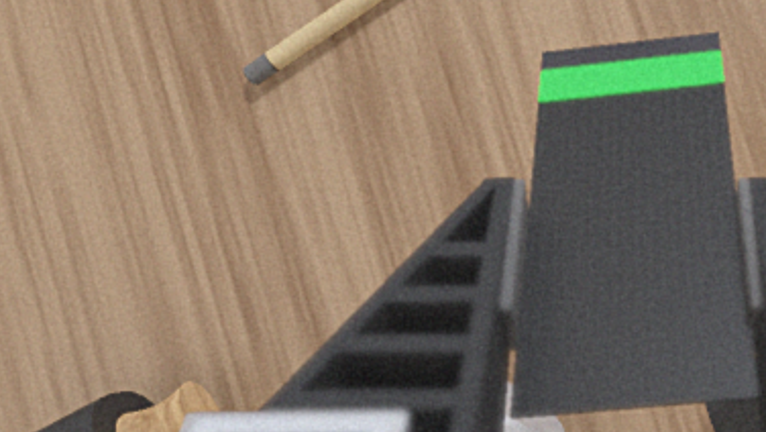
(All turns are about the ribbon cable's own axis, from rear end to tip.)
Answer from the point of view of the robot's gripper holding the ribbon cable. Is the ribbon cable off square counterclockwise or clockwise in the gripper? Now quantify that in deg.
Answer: counterclockwise, 8°
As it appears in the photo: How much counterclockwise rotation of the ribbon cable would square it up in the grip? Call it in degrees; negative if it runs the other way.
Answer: -8
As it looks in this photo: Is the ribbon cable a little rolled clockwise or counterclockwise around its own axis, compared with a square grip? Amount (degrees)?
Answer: counterclockwise, 8°
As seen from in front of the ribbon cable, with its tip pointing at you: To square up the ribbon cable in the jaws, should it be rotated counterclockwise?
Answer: yes
